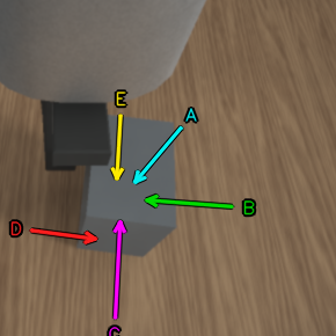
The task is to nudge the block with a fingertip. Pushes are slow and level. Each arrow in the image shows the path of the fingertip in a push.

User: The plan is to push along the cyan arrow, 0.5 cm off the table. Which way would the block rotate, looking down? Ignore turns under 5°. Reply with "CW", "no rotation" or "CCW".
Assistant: no rotation
